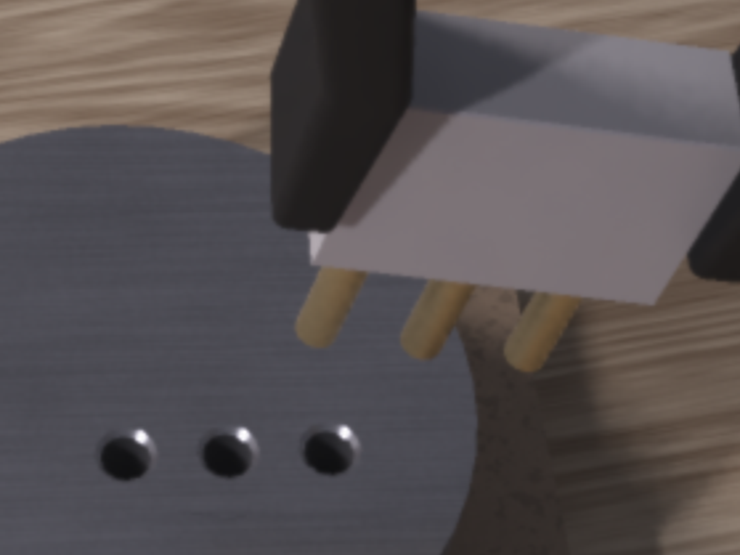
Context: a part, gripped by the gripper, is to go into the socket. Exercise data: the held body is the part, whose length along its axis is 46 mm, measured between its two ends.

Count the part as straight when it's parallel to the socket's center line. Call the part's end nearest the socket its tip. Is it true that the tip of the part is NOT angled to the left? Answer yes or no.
no
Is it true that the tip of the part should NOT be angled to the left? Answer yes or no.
yes
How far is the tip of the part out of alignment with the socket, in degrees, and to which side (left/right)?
8 degrees, left
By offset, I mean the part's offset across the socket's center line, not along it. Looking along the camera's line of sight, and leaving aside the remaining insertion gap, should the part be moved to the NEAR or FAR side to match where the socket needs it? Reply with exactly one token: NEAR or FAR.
NEAR
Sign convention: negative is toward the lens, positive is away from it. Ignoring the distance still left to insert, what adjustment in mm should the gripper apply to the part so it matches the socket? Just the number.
-5.3
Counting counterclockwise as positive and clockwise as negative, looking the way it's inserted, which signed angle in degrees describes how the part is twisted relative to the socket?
-4°
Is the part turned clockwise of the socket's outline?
Yes.
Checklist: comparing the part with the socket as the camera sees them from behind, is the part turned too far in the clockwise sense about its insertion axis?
Yes
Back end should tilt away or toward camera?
toward
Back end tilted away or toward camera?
away
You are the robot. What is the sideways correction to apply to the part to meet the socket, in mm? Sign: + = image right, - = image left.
-18.2 mm
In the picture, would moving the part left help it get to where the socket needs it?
Yes
